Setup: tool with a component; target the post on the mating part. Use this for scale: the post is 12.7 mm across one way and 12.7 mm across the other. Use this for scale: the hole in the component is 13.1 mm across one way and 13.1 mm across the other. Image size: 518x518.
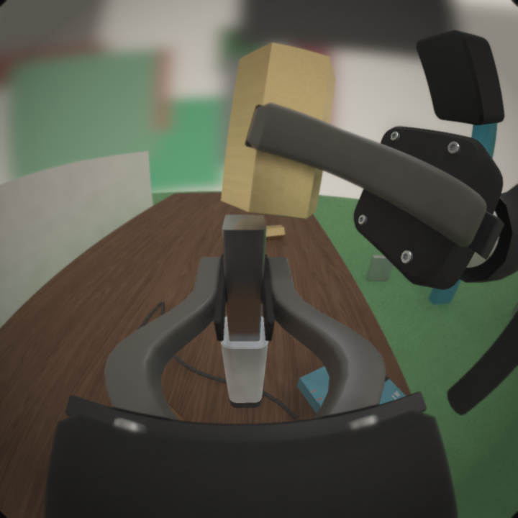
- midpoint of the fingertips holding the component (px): [246, 127]

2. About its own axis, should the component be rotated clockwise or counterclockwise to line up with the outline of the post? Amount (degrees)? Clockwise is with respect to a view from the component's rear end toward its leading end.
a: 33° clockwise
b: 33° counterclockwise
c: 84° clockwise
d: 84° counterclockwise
a

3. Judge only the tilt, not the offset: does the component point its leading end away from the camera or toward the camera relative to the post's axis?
toward
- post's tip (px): [244, 221]
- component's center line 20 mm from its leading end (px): [279, 142]
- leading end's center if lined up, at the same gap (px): [244, 208]
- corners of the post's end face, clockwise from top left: [225, 214], [263, 215], [266, 230], [221, 229]
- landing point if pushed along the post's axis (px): [269, 219]

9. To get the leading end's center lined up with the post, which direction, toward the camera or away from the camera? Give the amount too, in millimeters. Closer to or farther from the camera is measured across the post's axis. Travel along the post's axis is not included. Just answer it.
toward, 2.9 mm
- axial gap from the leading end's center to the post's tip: 4.3 mm

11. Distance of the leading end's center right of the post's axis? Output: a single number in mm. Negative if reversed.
7.8

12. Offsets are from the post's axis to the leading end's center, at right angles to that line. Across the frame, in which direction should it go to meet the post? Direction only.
left
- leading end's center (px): [270, 206]
